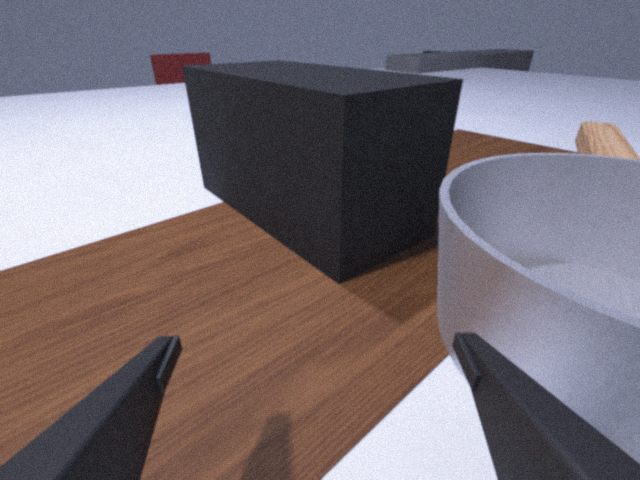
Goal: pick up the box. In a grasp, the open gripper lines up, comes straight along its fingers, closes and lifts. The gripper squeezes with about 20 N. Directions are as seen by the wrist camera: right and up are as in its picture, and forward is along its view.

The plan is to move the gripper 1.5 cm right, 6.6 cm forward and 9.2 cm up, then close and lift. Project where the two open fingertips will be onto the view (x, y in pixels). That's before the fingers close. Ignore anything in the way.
(270, 95) and (431, 95)

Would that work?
No

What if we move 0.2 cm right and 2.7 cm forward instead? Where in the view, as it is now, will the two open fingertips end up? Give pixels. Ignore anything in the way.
(216, 319) and (428, 317)

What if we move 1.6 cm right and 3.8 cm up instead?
(242, 198) and (514, 196)
